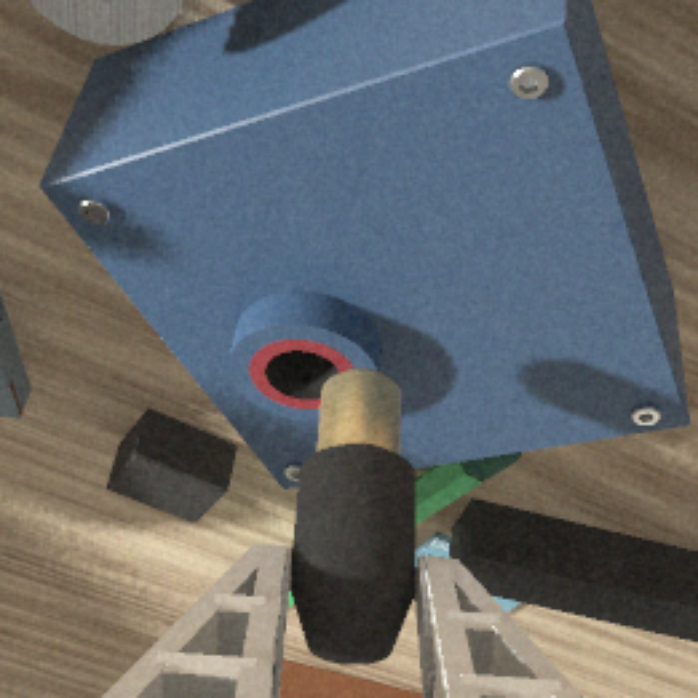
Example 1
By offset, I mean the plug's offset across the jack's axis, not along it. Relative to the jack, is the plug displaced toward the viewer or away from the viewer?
Toward the viewer

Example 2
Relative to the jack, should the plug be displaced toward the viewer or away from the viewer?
Away from the viewer

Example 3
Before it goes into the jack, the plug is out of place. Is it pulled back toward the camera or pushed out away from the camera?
Pulled back

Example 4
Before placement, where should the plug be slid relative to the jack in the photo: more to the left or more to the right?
It should be slid more to the left.

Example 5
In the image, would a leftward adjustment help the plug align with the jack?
Yes

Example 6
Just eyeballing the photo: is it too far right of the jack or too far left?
It's too far right.

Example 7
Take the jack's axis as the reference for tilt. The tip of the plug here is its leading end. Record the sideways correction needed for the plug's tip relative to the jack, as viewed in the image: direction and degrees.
Right, 4°

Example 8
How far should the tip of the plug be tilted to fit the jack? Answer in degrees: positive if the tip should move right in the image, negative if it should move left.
+4°

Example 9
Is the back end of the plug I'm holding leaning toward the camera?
No.

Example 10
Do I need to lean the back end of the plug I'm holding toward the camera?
Yes.
